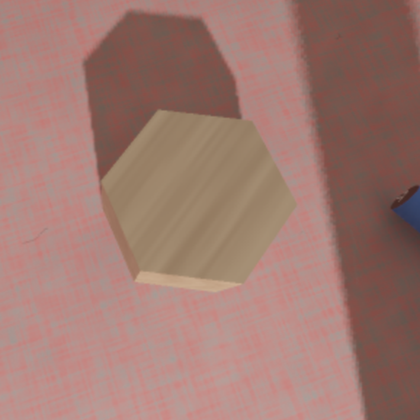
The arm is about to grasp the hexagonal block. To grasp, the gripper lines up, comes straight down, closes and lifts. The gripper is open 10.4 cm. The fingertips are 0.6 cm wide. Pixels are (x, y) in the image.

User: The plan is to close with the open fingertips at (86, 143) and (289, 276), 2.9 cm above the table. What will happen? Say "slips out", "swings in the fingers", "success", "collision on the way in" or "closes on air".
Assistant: success
